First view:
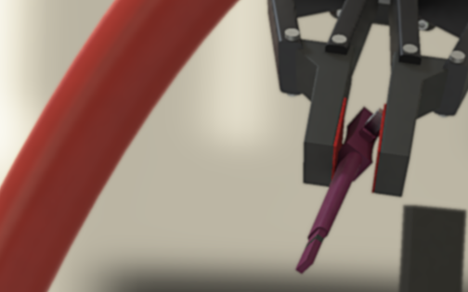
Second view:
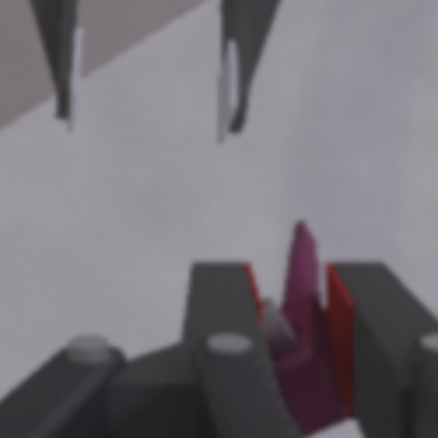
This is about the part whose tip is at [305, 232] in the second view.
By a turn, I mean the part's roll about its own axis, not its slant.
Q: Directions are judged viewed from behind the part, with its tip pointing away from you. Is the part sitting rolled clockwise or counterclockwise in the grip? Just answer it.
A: counterclockwise

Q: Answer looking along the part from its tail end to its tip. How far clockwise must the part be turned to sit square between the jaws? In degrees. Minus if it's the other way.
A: 31

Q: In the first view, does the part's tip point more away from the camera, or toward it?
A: toward

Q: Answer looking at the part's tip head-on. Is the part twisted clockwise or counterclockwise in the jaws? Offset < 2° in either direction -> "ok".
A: clockwise

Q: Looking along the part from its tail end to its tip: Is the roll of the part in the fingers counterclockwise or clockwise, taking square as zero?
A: counterclockwise
